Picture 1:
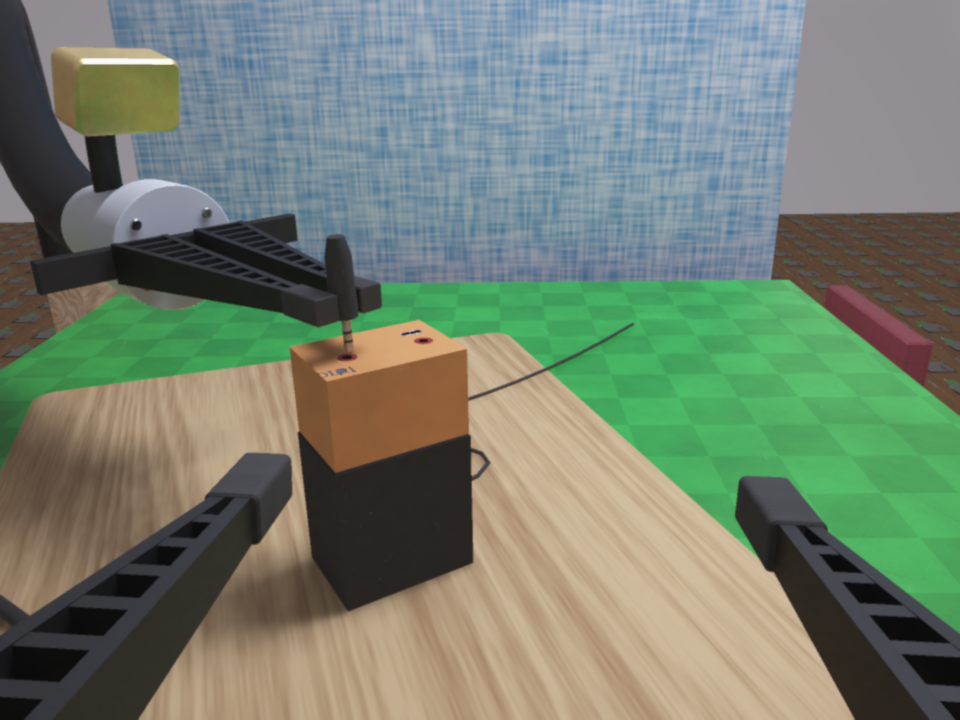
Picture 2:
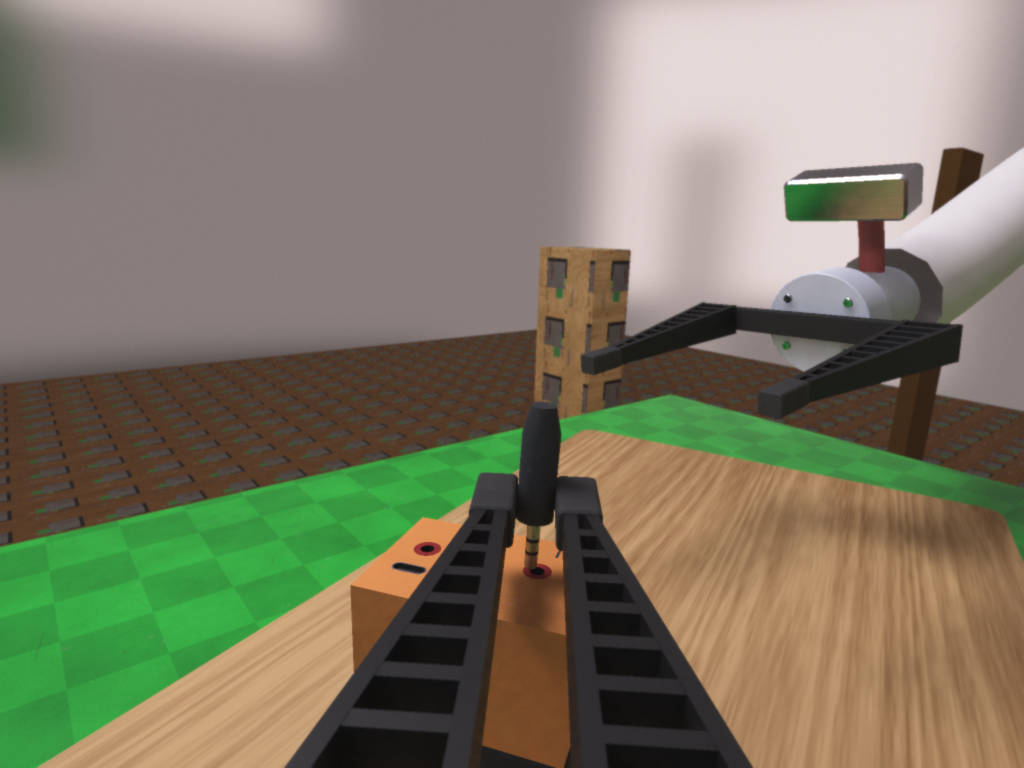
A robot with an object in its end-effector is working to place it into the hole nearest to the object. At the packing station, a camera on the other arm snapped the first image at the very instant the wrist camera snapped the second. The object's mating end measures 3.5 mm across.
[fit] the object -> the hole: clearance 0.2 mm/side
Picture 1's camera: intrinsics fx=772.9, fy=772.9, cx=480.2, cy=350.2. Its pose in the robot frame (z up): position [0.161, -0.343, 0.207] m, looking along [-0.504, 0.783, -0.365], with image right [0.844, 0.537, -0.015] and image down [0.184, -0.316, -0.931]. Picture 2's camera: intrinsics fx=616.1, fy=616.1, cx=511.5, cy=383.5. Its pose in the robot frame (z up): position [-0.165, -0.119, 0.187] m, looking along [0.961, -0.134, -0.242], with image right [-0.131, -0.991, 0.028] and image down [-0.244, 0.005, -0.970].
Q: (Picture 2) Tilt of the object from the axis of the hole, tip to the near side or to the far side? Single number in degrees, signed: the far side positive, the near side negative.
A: 0
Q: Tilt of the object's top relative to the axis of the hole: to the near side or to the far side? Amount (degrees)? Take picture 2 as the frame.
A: 0 degrees
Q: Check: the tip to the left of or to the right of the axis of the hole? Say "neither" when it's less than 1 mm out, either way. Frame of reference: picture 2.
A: Left
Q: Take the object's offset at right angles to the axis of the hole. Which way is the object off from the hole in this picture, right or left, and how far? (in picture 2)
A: Left, 1.8 mm
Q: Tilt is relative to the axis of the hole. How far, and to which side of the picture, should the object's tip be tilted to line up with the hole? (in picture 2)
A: 2° to the right
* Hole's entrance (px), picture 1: x=347, y=357
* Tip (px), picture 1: x=349, y=351
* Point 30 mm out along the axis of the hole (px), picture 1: x=340, y=279
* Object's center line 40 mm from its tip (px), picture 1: x=336, y=246
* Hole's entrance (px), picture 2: x=537, y=571
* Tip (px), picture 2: x=530, y=567
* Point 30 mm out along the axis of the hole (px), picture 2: x=541, y=463
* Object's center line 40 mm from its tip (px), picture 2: x=542, y=420
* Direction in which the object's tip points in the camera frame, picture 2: [-0.07, 0.97, 0.25]
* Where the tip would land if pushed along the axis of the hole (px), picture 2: x=530, y=572
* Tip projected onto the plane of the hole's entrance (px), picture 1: x=350, y=355
